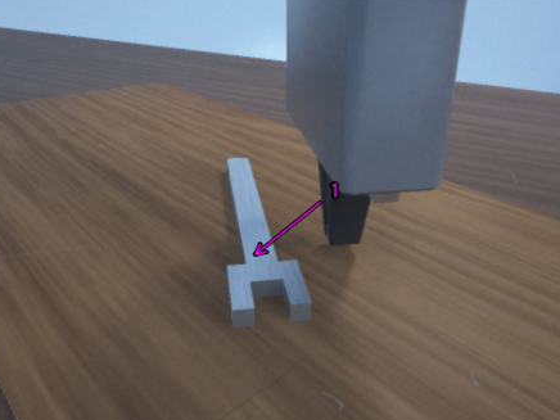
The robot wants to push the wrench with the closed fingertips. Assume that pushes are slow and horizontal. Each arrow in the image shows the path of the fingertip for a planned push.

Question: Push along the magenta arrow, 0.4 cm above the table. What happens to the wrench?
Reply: It slides, and turns clockwise by about 10° (seen from above).

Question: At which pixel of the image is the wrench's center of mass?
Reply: [251, 225]

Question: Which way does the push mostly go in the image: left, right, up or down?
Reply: left
